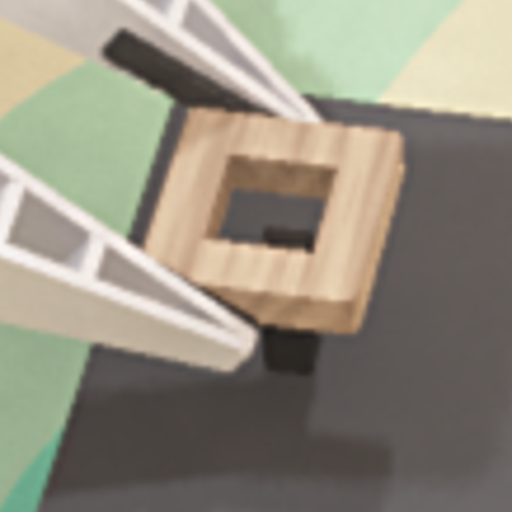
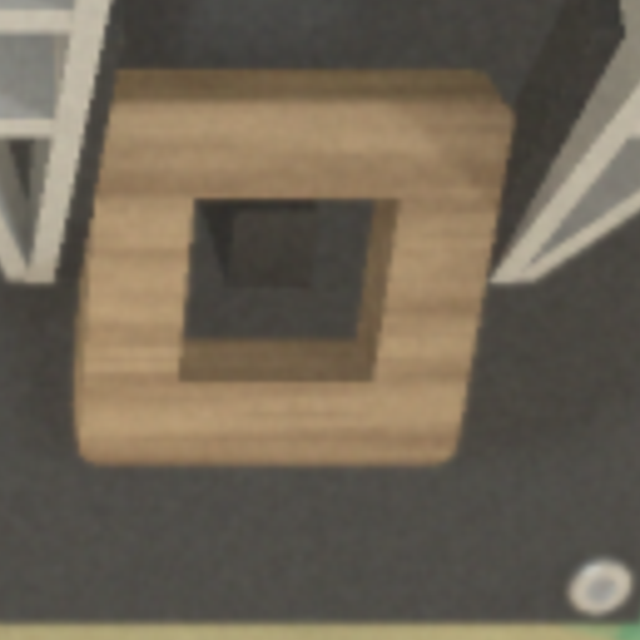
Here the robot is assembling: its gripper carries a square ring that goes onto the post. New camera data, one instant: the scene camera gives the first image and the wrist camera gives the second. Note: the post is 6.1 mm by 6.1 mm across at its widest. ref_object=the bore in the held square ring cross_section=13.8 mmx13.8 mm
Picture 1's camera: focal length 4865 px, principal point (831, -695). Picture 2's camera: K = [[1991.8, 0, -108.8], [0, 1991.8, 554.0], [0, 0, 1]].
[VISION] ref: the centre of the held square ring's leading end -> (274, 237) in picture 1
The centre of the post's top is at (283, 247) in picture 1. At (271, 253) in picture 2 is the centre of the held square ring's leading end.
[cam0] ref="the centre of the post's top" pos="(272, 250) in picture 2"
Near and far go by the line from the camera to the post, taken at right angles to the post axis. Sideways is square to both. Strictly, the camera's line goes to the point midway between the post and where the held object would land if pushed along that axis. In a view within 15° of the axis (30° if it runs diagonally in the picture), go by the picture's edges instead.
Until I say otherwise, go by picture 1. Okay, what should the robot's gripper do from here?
It's lined up and straight, so slide it straight on.
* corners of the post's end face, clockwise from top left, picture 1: (265, 226), (313, 231), (302, 269), (254, 263)
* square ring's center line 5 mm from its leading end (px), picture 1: (271, 210)
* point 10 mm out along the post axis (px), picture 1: (278, 194)
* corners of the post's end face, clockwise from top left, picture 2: (235, 211), (319, 211), (309, 288), (227, 288)
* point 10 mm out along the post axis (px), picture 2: (296, 311)
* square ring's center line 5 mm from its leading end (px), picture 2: (282, 283)
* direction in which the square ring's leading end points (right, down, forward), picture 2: [0.00, -0.54, 0.84]
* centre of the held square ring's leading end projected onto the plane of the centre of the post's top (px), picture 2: (265, 239)
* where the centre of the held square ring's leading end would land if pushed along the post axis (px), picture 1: (275, 250)
